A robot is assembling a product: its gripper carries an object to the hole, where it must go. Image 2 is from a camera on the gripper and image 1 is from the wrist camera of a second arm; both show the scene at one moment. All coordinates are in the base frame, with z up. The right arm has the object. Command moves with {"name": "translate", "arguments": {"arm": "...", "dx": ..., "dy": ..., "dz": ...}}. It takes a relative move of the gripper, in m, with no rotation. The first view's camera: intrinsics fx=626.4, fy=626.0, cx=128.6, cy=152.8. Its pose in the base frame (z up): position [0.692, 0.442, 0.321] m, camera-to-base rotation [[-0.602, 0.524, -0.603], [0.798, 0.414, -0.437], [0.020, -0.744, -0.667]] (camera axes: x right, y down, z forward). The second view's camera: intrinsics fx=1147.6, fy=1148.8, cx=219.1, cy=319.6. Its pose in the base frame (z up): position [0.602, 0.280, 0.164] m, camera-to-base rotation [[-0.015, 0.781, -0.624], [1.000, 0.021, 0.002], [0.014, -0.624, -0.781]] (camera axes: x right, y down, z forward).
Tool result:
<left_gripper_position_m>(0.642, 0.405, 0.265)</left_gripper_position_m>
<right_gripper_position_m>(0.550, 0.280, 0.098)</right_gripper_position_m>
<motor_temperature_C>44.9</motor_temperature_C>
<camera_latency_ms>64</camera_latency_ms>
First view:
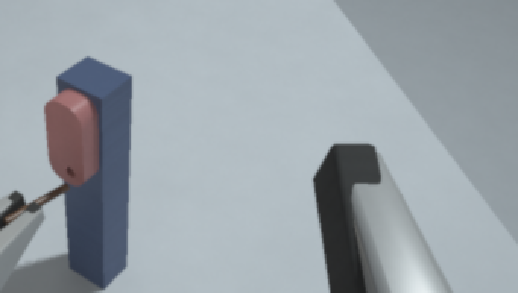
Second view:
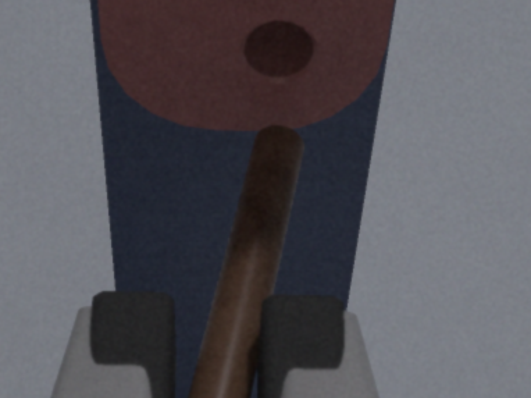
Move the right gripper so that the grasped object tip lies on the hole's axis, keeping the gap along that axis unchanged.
{"name": "translate", "arguments": {"arm": "right", "dx": 0.000, "dy": 0.000, "dz": 0.007}}
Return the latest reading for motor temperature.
44.9 C
